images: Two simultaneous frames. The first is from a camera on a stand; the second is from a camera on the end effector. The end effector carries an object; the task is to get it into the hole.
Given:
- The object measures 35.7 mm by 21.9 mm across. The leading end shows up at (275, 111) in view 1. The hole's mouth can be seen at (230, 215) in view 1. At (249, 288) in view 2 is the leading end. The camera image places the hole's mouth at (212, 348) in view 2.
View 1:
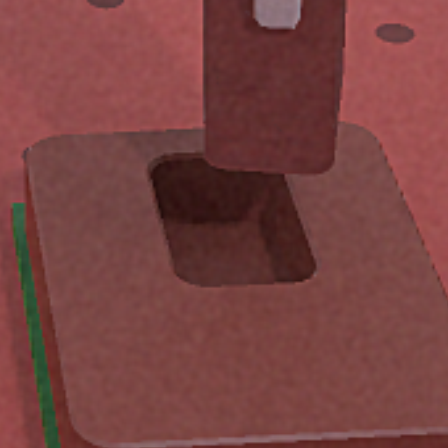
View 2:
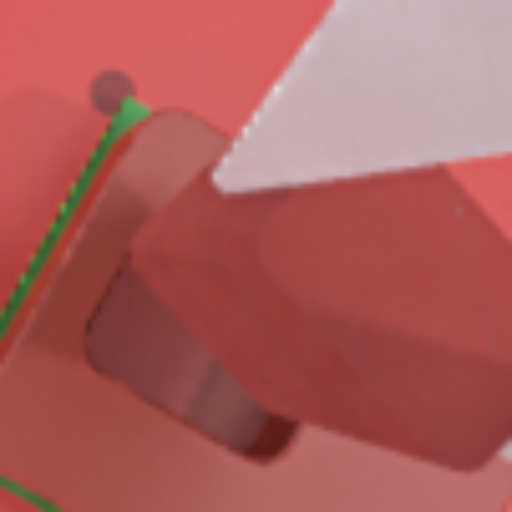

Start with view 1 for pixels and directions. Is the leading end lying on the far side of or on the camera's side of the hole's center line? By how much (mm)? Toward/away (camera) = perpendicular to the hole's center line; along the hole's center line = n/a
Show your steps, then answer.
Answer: View 1: leading end at (275, 111), hole at (230, 215)
View 2: leading end at (249, 288), hole at (212, 348)
Let g be the gap along the axis, d the offset away from view 1's camera, and s the offset to the right in view 1
s ≈ 6.4 mm
In view 1 it looks 18.8 mm out along the axis: 0.81 g + 0.59 d - 0.01 s = 18.8
In view 2 it looks 5.6 mm out along the axis: 0.3 g - 0.69 d + 0.66 s = 5.6
Solving: g = 18.8 mm, d = 6.2 mm
Answer: Far side, 6.2 mm
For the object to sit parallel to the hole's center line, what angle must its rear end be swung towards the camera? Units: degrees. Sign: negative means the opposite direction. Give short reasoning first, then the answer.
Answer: If it were straight, the object would be seen about 57° from end-on
It's seen about 55° from end-on
Its rear end leans 57 - 55 = 2° towards the camera, so its leading end points away from the camera
Answer: -2
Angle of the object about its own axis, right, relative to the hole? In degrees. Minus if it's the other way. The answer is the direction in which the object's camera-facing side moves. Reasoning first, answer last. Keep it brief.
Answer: Across its leading end, its midline runs from (212, 107) to (338, 115)
Matched to the hole, that would run from (213, 117) to (337, 105)
So it's rolled about 16° left
Answer: -16
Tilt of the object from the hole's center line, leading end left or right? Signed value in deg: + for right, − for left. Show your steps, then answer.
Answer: Leading end at (275, 111)
10 mm back along its center line: (276, 64)
If it were straight, that would be at (279, 63)
The difference has a component of 3.1 px left
At about 5.89 px/mm, that's 3.1 / 5.89 = 0.5 mm
Its rear end leans asin(0.5 / 10) = 3° that way, so its leading end points right
Answer: +3
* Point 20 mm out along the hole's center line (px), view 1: (237, 122)
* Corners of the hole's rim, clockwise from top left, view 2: (148, 224), (344, 342), (275, 472), (75, 354)
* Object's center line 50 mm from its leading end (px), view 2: (392, 294)
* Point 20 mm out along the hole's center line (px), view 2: (253, 347)
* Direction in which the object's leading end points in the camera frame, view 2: [-0.14, -0.01, 0.99]
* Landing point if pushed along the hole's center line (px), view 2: (211, 294)
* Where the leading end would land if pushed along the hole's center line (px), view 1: (268, 198)
